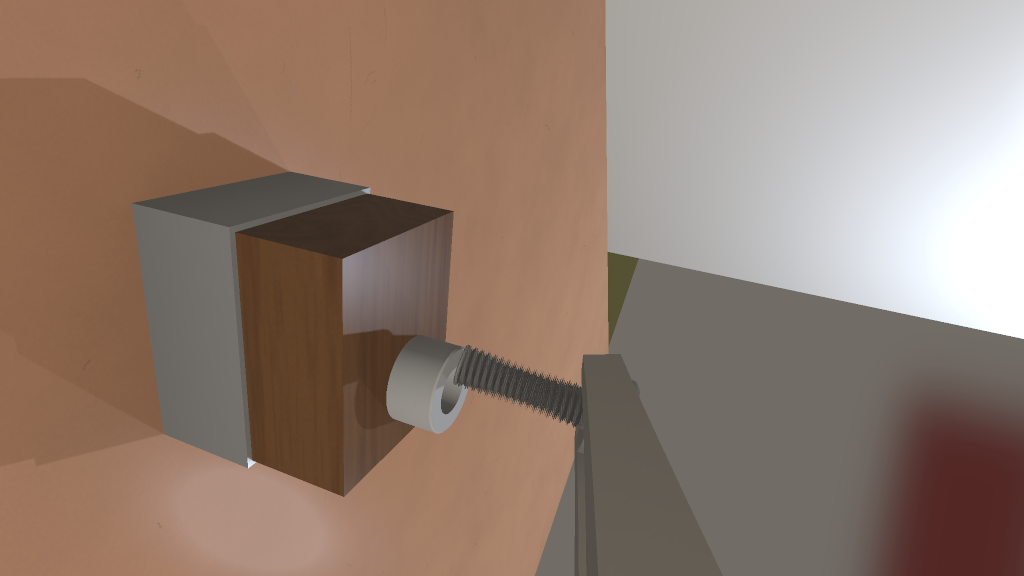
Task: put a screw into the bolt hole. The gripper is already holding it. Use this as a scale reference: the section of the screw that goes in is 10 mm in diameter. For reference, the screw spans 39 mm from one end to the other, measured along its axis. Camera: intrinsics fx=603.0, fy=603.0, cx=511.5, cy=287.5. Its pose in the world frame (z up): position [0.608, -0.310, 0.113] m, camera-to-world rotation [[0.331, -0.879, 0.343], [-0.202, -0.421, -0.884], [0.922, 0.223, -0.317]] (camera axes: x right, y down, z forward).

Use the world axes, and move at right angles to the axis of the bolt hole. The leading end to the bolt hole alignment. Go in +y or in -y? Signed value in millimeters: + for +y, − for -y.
-5

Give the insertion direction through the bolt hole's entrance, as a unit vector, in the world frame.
[0.00, 0.00, -1.00]

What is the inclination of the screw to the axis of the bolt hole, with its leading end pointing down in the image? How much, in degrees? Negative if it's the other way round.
-2.7

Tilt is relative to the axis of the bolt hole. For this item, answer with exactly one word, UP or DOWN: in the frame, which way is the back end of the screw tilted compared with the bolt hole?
DOWN

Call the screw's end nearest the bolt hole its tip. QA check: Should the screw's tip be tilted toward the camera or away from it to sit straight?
The tip should be tilted 14.9° away from the camera.

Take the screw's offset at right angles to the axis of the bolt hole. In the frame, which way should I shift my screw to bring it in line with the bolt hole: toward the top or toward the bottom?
bottom

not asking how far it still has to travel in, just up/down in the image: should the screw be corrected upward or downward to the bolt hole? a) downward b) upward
a

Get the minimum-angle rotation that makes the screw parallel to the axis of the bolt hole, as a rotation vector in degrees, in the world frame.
[-15, 0, 0]

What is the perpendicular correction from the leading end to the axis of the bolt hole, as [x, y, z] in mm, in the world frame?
[-5.4, -4.6, 0.0]

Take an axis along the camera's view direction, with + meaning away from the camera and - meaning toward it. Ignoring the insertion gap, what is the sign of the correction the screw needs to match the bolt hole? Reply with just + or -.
+

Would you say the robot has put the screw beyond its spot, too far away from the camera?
No

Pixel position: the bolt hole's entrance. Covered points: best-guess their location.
(452, 390)

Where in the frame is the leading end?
(460, 364)

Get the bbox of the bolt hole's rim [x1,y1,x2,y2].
[440, 366, 463, 414]

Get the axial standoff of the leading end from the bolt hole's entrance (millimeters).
1

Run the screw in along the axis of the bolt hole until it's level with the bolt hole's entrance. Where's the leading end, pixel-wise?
(455, 362)

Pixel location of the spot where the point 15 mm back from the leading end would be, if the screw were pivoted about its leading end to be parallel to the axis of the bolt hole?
(521, 382)

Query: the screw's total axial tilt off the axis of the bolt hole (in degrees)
15.1
